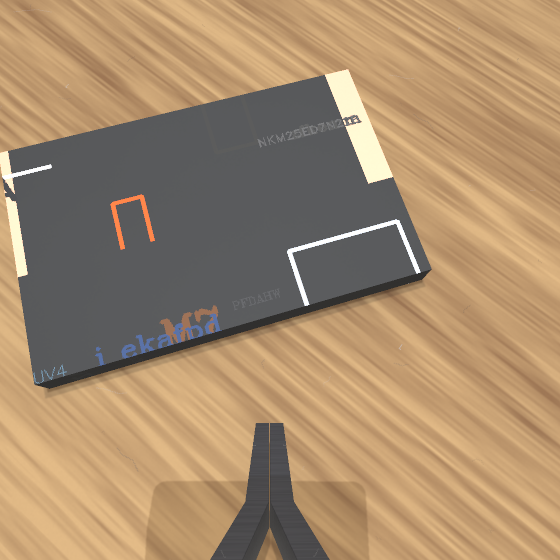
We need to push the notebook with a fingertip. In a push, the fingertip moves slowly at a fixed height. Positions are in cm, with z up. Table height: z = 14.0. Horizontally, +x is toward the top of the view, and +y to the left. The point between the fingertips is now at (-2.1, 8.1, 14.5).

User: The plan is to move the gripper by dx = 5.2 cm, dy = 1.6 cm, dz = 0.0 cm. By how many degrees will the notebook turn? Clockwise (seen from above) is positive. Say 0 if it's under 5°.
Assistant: 0
